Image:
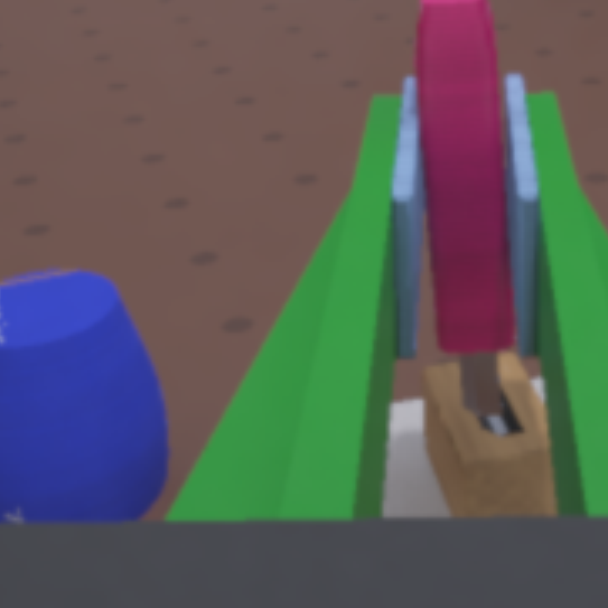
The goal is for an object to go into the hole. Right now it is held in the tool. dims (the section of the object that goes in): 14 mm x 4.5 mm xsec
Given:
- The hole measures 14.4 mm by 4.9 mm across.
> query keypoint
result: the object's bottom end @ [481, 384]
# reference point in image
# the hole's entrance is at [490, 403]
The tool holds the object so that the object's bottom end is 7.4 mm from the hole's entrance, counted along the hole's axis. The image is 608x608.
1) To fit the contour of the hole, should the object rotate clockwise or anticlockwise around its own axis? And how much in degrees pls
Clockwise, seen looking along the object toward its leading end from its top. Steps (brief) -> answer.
Across its leading end, its midline runs from [462, 385] to [500, 382]
Matched to the hole, that would run from [463, 387] to [499, 380]
So it's rolled about 14° clockwise
So: anticlockwise, 14°
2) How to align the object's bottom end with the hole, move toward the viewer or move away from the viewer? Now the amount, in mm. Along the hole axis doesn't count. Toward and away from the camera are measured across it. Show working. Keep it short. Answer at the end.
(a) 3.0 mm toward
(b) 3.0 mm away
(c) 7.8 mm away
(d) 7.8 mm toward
Leading end at [481, 384], hole at [490, 403]
Gap along the axis ≈ 7.4 mm
Pushed straight in, it lands at [483, 440]
Its miss has a component of 36.3 px toward the viewer
Scale that way ≈ 4.67 px/mm
Offset = 36.3 / 4.67 = 7.8 mm
So: c
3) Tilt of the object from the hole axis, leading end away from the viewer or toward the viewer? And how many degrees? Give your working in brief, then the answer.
If it were straight, the object would be seen about 59° from end-on
It's seen about 59° from end-on
Its top leans 59 - 59 = 0°
So: 0°
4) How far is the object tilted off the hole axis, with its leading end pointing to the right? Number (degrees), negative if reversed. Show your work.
Leading end at [481, 384]
30 mm back along its center line: [463, 147]
If it were straight, that would be at [472, 145]
The difference has a component of 9.0 px to the left
At about 8.72 px/mm, that's 9.0 / 8.72 = 1.0 mm
Its top leans asin(1.0 / 30) = 2° that way, so its leading end points to the right
So: 2
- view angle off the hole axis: 58°
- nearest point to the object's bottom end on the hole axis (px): [488, 349]
